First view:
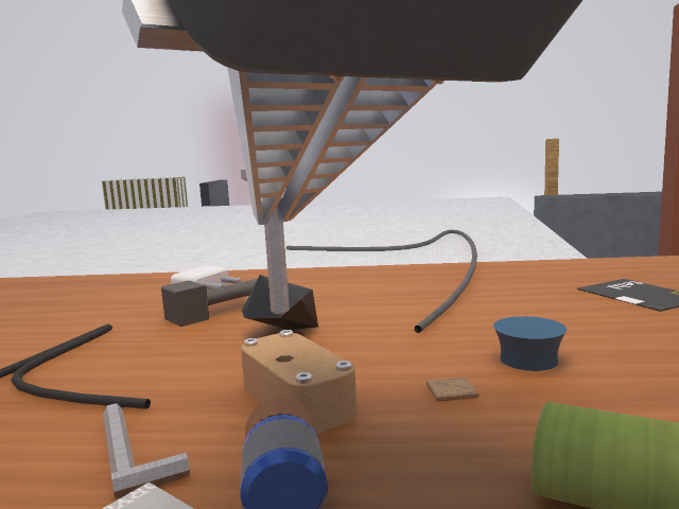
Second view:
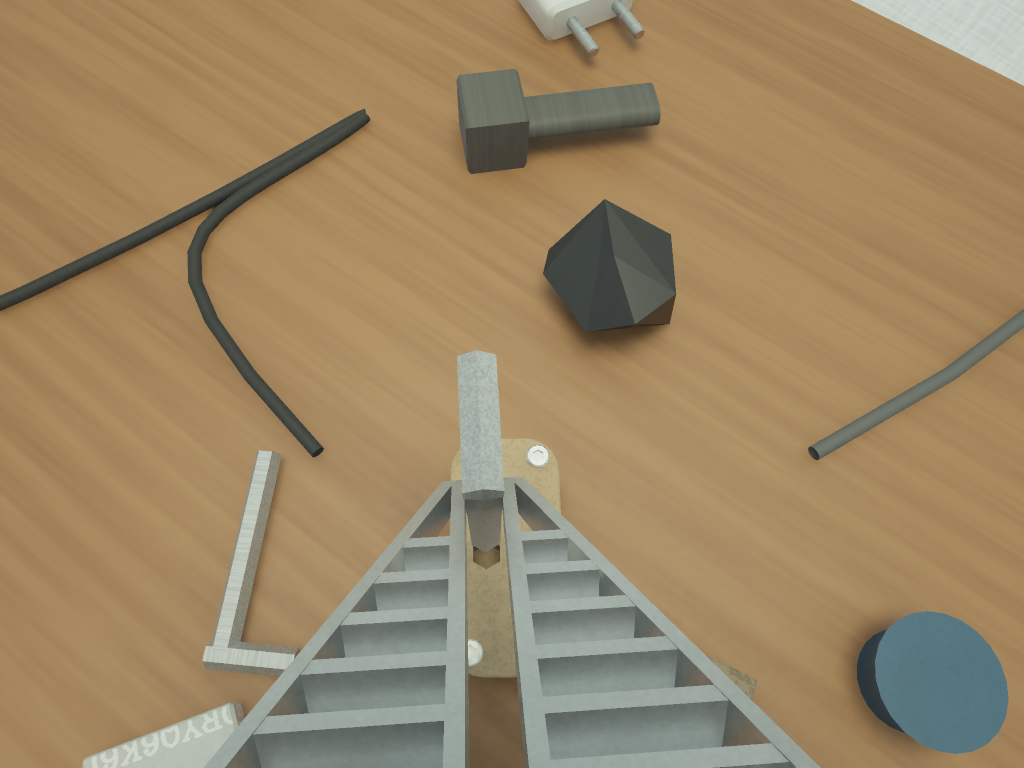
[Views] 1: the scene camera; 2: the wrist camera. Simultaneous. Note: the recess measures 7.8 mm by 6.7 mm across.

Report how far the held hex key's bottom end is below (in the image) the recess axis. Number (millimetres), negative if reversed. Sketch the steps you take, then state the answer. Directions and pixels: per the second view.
Tip at (485, 536), recess at (486, 553)
Gap along the axis ≈ 19.5 mm
Pushed straight in, it lands at (486, 550)
Its miss has a component of 2.6 px up in the image
Scale that way ≈ 4.09 px/mm
Offset = 2.6 / 4.09 = 0.6 mm
Answer: -0.6

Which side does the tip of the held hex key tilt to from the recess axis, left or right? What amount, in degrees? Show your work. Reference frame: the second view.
Tip at (485, 536)
50 mm back along its center line: (482, 477)
If it were straight, that would be at (482, 477)
The difference has a component of 0.0 px left
At about 6.37 px/mm, that's 0.0 / 6.37 = 0.0 mm
Its top leans asin(0.0 / 50) = 0° that way
Answer: 0 degrees

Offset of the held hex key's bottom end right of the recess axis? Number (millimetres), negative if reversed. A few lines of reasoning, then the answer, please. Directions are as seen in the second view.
Tip at (485, 536), recess at (486, 553)
Gap along the axis ≈ 19.5 mm
Pushed straight in, it lands at (486, 550)
Its miss has a component of 0.2 px left
Scale that way ≈ 4.05 px/mm
Offset = 0.2 / 4.05 = 0.0 mm
Answer: 0.0

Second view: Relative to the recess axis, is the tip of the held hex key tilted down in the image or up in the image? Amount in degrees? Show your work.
Tip at (485, 536)
50 mm back along its center line: (482, 477)
If it were straight, that would be at (482, 477)
The difference has a component of 0.0 px down in the image
At about 6.19 px/mm, that's 0.0 / 6.19 = 0.0 mm
Its top leans asin(0.0 / 50) = 0° that way
Answer: 0 degrees
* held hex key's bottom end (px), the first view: (280, 311)
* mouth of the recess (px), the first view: (284, 358)
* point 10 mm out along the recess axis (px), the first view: (282, 334)
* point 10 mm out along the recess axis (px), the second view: (486, 546)
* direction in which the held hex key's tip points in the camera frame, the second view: [-0.03, 0.37, 0.93]
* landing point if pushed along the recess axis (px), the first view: (283, 358)
